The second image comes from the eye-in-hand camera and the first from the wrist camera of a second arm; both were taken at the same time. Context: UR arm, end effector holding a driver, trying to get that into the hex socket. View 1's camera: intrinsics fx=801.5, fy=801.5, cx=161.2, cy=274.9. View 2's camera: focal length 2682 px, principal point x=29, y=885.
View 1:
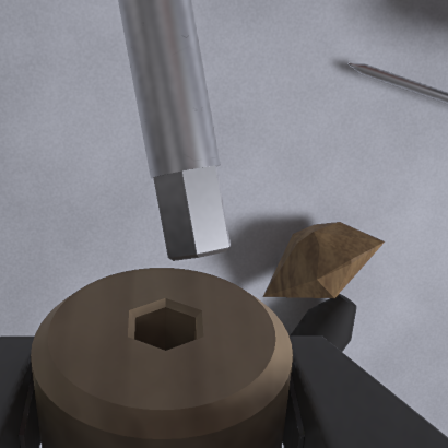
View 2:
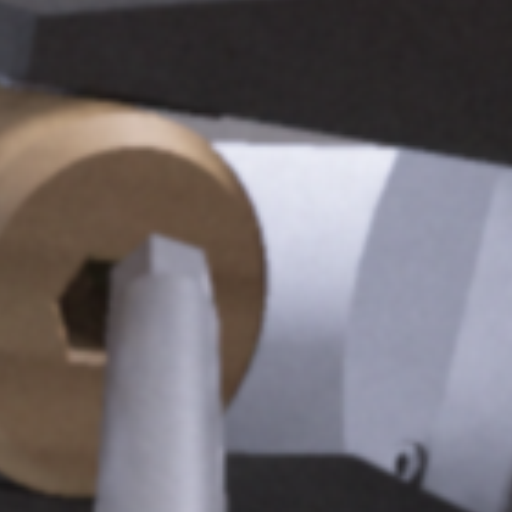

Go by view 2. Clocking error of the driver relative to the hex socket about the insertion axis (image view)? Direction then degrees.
CW 4 deg
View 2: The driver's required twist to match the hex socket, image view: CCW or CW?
CCW
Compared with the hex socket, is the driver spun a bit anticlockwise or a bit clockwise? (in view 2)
clockwise
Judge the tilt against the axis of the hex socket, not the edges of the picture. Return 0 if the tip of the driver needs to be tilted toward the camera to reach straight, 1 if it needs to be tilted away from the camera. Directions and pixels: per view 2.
0
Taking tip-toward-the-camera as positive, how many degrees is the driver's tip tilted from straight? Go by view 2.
-26 degrees
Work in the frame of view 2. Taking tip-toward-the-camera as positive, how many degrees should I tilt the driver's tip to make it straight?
26 degrees
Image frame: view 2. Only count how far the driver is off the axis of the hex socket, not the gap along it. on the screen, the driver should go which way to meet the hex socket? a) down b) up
a
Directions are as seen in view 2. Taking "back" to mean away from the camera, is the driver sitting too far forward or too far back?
too far forward
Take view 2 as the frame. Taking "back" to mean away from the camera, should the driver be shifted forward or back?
back
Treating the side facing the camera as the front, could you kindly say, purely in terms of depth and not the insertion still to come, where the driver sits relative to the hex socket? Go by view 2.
In front of it
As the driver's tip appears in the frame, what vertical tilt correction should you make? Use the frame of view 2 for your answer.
Tip tilted down
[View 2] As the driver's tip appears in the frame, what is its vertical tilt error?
Tip tilted up
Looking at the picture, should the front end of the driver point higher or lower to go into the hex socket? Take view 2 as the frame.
lower
